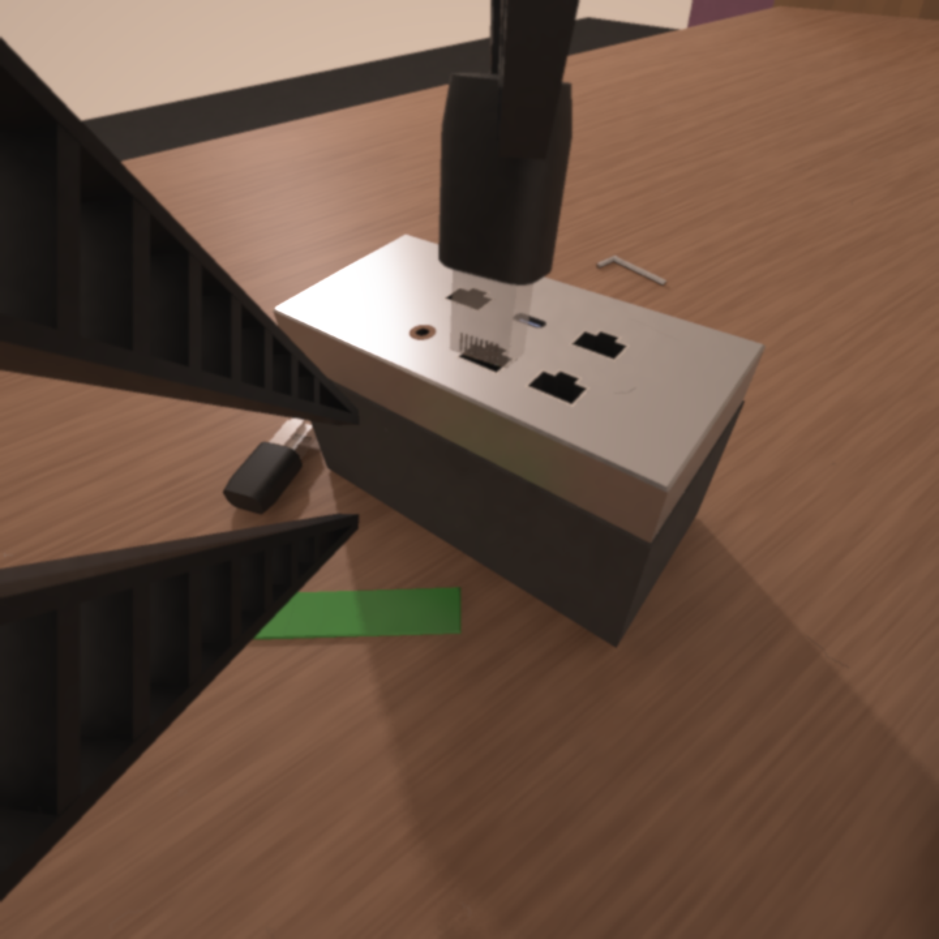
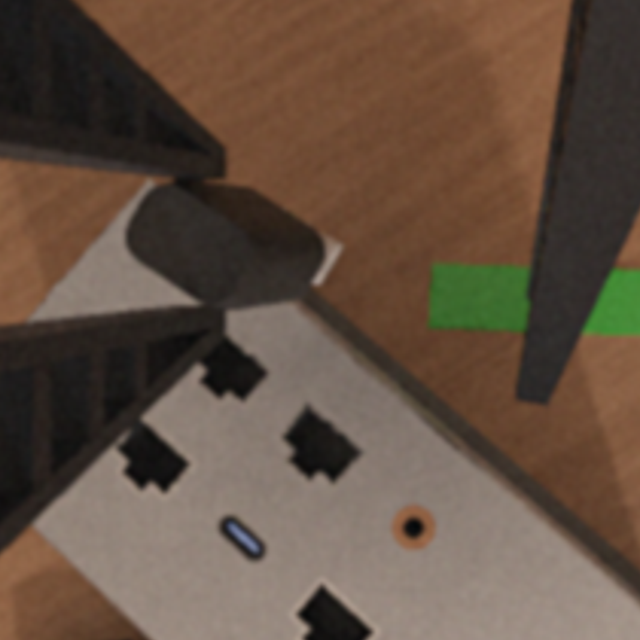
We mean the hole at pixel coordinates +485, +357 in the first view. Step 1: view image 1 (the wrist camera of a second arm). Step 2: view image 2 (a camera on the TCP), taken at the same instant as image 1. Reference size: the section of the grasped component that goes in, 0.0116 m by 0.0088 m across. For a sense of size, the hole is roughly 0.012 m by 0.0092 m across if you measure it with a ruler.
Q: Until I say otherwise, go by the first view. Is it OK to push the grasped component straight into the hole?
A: Not yet. Swing the grasped component's tail end 6 degrees left and 9 degrees towards the camera, pivoting on its tip. Turn it 7 degrees clockwise, as seen from its tail end. Move the grasped component 31.0 mm away from the camera. Then slide it straight in.
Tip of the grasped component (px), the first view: x=486, y=352
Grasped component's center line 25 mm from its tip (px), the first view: x=500, y=200
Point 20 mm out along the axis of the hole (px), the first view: x=482, y=283
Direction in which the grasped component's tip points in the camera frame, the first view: [-0.06, 0.78, 0.63]
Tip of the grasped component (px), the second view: x=300, y=243
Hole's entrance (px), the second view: x=320, y=445
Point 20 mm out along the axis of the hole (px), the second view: x=294, y=450
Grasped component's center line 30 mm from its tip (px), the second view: x=221, y=244
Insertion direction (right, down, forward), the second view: [0.08, 0.14, 0.99]
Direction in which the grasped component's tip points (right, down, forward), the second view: [0.20, 0.00, 0.98]
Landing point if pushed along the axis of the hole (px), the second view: x=330, y=263
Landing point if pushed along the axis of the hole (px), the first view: x=489, y=445
